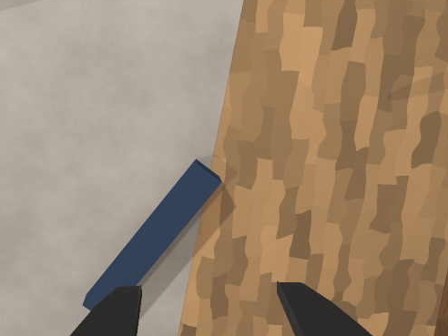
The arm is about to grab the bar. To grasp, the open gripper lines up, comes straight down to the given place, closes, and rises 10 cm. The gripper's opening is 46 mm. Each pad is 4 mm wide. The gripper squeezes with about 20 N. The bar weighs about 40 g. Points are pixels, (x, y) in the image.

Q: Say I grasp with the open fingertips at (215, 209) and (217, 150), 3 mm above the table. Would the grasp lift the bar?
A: No.
